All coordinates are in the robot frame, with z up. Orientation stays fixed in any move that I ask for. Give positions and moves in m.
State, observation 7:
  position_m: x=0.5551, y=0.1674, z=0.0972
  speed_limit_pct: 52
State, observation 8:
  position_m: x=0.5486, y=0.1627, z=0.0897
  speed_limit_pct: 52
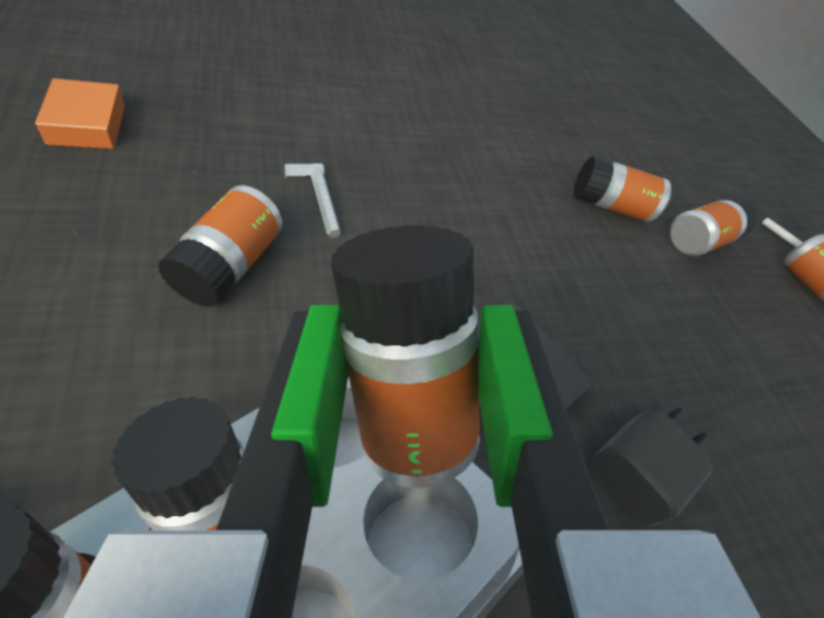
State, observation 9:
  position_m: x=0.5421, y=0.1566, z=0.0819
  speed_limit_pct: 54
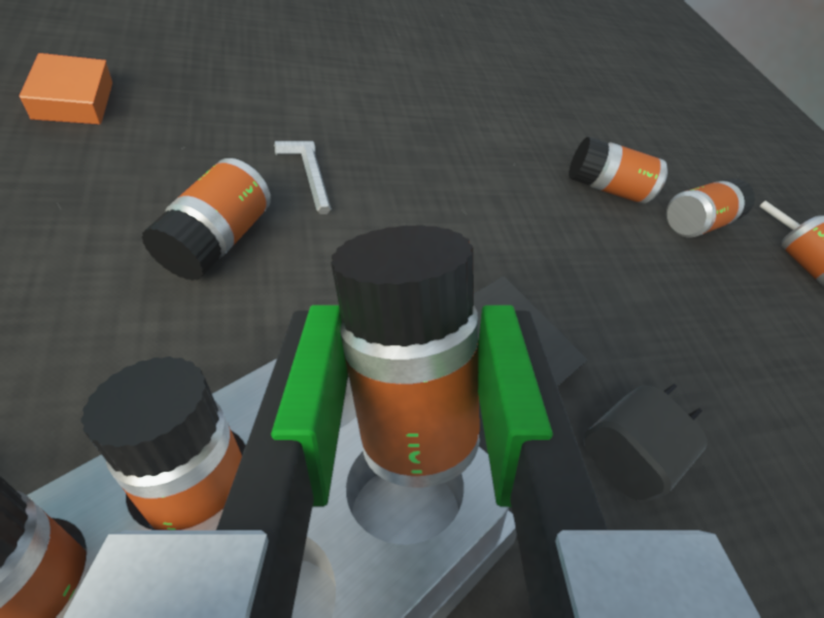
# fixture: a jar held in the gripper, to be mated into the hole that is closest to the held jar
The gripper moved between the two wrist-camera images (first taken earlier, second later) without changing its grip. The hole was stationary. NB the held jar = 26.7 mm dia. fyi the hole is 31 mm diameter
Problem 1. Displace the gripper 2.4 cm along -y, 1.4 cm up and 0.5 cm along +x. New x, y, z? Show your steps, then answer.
Now at x=0.5421, y=0.1566, z=0.0819
Move by x=0.0050, y=-0.0240, z=0.0140
x: 0.5421 + 0.0050 = 0.5471
y: 0.1566 - 0.0240 = 0.1326
z: 0.0819 + 0.0140 = 0.0959
So: x=0.5471, y=0.1326, z=0.0959
